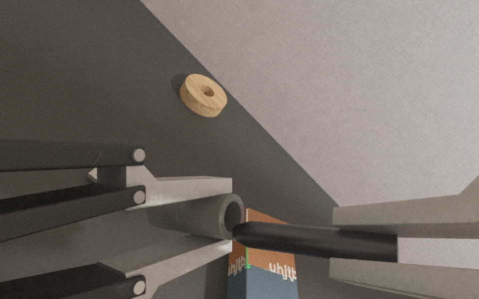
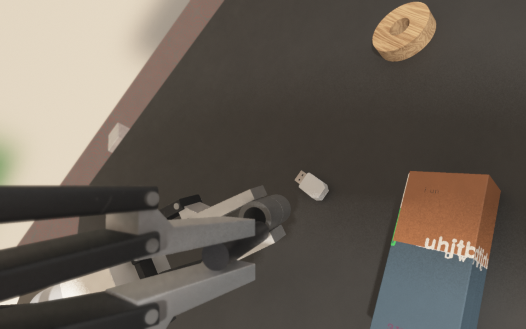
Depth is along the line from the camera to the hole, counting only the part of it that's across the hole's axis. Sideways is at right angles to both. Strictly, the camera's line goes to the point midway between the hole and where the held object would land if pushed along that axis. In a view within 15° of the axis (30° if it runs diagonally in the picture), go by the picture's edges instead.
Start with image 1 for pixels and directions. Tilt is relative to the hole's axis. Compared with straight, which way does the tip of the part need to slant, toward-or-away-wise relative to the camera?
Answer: Away from the camera
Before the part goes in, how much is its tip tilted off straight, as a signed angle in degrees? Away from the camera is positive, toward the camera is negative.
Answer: -3°
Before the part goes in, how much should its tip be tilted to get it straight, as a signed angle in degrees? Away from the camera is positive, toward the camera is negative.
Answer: +3°
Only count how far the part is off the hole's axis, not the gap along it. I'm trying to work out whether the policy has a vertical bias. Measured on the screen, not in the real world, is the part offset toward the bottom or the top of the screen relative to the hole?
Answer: Bottom
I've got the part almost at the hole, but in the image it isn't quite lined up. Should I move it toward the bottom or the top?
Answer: top
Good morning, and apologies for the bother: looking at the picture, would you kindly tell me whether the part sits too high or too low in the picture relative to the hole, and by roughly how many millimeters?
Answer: Too low, by 7.2 mm
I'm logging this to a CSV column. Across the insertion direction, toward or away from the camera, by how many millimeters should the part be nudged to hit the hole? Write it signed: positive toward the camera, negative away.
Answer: 4.3
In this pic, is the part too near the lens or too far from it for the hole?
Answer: Too far
